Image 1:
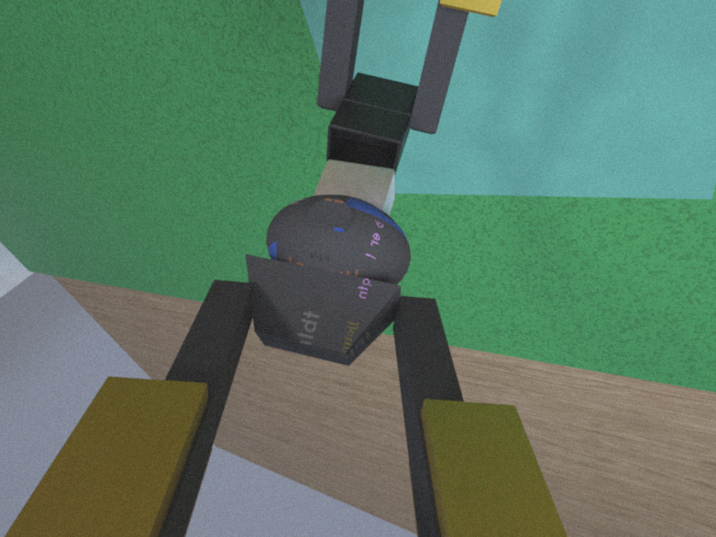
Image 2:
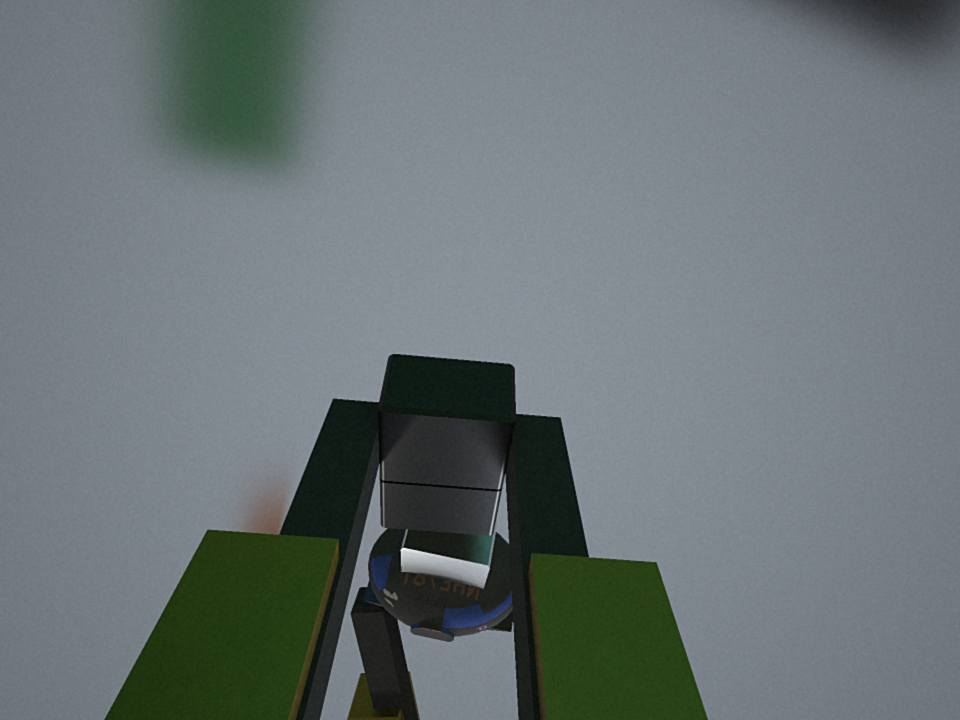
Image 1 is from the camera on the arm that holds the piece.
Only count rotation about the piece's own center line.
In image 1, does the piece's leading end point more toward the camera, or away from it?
Away

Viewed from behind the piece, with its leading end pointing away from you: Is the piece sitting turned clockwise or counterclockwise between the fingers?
Counterclockwise
